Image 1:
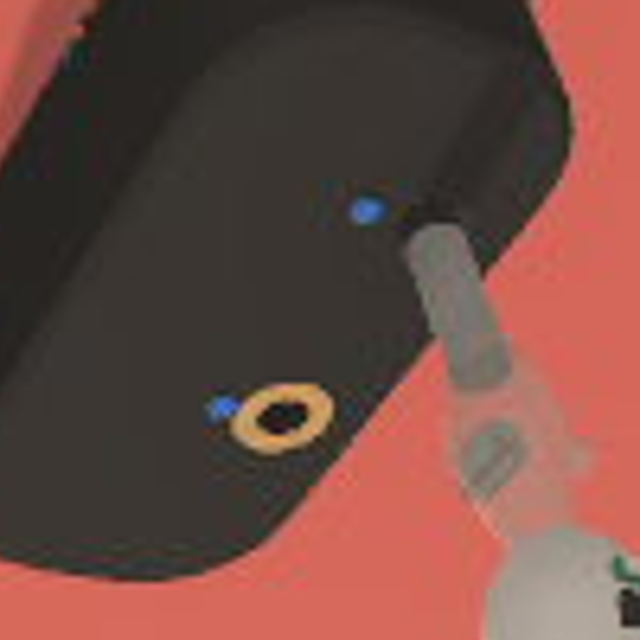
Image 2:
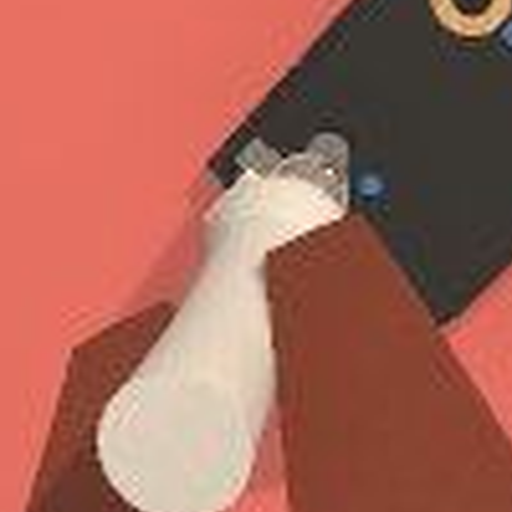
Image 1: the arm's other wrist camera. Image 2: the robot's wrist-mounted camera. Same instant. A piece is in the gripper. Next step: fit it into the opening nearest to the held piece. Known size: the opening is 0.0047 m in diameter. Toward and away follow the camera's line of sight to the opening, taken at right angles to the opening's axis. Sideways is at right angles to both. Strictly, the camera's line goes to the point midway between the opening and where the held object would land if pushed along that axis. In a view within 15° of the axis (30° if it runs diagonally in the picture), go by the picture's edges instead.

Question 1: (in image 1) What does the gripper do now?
It's lined up and straight, so guide it straight in.
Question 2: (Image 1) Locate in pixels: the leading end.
(435, 243)
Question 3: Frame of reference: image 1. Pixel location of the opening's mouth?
(428, 226)
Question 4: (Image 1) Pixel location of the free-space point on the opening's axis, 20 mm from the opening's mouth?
(511, 454)
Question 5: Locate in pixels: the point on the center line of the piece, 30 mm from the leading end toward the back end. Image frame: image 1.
(565, 603)
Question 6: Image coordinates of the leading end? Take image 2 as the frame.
(328, 153)
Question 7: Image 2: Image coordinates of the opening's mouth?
(330, 149)
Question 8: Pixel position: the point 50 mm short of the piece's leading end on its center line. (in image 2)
(241, 320)
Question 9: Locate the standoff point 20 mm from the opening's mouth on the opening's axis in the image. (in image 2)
(302, 202)
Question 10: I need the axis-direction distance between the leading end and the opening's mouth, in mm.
1.6 mm
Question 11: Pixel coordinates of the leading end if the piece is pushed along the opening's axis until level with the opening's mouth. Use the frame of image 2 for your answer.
(330, 149)
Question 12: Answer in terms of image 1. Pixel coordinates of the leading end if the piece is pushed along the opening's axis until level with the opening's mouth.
(429, 226)
